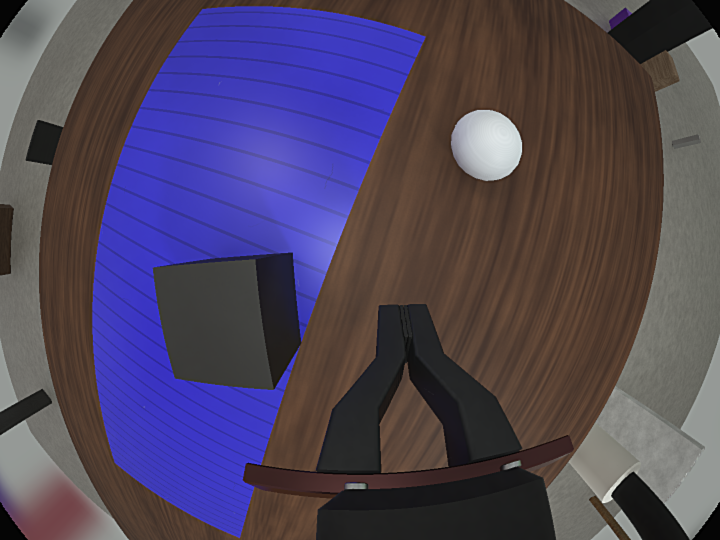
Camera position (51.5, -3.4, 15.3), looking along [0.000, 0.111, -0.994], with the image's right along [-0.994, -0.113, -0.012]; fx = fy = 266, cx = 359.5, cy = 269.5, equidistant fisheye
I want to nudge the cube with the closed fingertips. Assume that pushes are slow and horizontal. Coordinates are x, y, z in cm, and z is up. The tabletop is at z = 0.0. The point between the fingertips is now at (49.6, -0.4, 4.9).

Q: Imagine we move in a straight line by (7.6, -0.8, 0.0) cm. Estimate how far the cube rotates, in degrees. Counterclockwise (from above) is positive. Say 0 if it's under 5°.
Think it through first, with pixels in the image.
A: The push goes from (401, 319) to (226, 279).
In the image, it goes mostly left.
The center of mass is at (233, 312). Projected to the push's height, it's at (214, 323).
The push's line passes above the center of mass.
Pushing left, above the center of mass, turns it counterclockwise.
Answer: 17

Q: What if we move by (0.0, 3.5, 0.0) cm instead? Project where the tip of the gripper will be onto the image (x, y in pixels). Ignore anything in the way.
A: (388, 391)

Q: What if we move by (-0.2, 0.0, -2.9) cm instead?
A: (397, 303)
